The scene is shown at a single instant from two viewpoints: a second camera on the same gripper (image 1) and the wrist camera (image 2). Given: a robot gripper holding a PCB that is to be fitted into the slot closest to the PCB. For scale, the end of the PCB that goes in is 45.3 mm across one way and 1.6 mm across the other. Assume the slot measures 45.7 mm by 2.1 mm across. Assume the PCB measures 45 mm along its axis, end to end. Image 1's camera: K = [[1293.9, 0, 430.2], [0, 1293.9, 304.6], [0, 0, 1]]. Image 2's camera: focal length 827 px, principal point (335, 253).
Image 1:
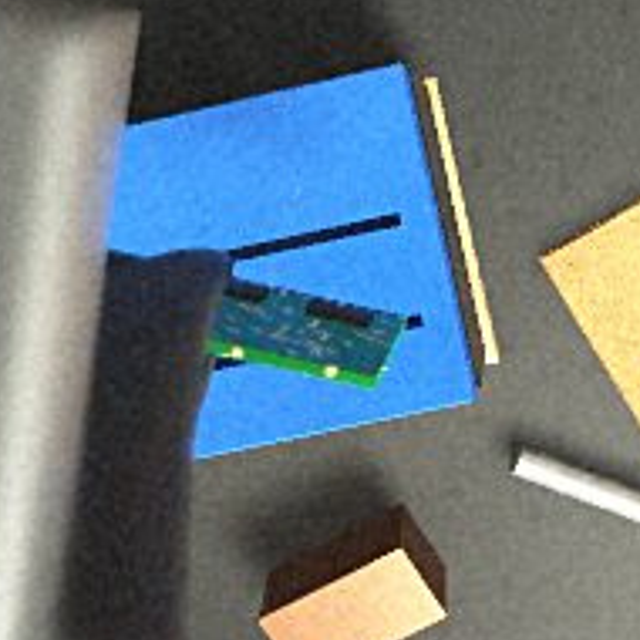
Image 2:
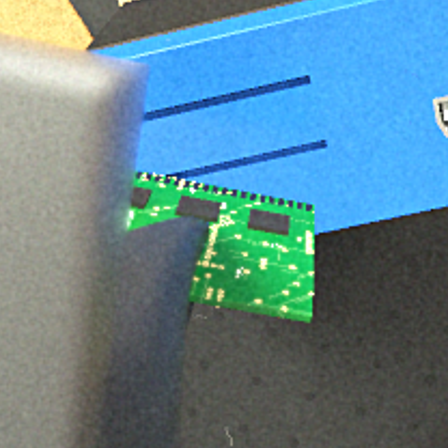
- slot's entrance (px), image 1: (255, 250)
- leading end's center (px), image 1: (246, 285)
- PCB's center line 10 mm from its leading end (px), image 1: (232, 294)
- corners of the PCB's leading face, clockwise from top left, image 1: (91, 244), (405, 315), (402, 326), (89, 255)
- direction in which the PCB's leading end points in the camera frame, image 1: [0.05, -0.13, 0.99]
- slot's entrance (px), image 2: (231, 164)
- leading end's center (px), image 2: (209, 187)
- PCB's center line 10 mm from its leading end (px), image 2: (203, 207)
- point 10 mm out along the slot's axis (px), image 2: (228, 182)
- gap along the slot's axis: 20.1 mm
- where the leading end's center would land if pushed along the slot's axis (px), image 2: (219, 150)
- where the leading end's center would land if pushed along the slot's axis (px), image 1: (273, 274)
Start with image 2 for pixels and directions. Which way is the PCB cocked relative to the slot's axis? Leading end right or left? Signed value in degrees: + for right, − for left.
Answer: 1
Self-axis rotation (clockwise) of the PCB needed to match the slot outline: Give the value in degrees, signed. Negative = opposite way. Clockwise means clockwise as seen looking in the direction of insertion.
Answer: -25
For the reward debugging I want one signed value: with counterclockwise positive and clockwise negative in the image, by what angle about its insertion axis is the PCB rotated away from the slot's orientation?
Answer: -25°
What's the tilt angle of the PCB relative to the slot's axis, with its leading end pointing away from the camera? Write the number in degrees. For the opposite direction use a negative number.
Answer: 2
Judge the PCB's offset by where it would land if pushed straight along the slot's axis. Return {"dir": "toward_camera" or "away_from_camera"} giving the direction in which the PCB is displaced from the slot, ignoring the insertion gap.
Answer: {"dir": "toward_camera"}
